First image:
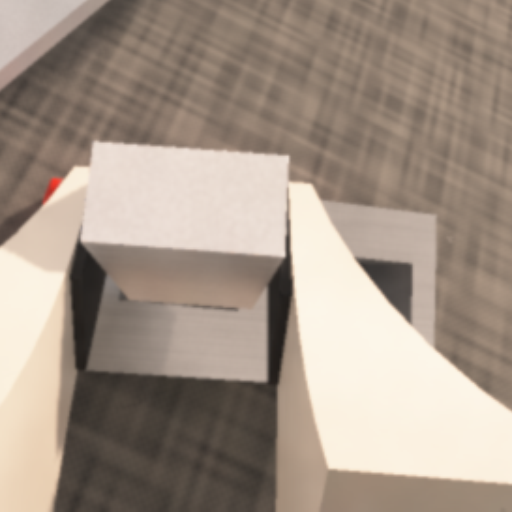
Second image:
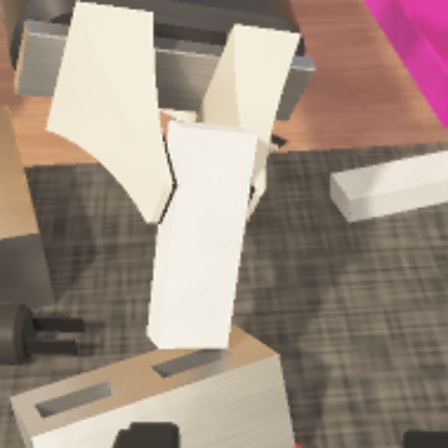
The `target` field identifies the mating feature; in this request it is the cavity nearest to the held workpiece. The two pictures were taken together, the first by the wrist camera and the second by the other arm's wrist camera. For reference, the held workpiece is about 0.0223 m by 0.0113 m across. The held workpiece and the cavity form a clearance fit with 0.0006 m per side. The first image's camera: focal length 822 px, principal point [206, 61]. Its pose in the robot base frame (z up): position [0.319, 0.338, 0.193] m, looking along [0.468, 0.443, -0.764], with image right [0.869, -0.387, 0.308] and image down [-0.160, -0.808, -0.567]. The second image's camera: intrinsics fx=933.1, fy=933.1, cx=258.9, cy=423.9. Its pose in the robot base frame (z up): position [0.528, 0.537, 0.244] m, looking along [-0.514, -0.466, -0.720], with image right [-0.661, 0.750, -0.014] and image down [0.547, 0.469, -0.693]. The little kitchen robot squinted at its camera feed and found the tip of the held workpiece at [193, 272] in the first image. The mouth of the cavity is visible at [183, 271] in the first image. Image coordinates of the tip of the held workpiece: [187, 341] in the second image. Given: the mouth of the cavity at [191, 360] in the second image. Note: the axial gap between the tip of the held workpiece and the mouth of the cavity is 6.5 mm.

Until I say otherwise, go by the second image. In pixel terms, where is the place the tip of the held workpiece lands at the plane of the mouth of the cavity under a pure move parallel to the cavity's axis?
[191, 360]
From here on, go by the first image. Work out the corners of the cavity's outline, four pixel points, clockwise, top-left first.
[126, 231], [243, 244], [238, 311], [118, 300]
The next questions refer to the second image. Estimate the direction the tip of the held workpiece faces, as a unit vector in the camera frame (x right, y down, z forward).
[-0.15, 0.90, 0.42]
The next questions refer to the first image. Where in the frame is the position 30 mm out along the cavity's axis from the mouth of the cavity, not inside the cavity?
[234, 274]
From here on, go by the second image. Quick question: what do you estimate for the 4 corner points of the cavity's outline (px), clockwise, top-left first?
[150, 366], [218, 343], [233, 354], [163, 378]
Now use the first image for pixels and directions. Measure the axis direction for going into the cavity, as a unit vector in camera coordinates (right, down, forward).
[-0.29, 0.23, 0.93]
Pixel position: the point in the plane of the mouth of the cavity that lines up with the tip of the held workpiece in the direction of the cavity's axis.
[183, 272]
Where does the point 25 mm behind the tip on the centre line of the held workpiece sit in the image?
[191, 251]
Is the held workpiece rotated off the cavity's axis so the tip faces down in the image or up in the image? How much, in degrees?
7° down
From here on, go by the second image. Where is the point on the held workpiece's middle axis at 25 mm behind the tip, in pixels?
[196, 262]
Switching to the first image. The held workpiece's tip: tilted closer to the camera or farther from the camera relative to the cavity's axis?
farther
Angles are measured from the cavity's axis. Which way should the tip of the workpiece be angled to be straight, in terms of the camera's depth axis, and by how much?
Toward the camera, 17°
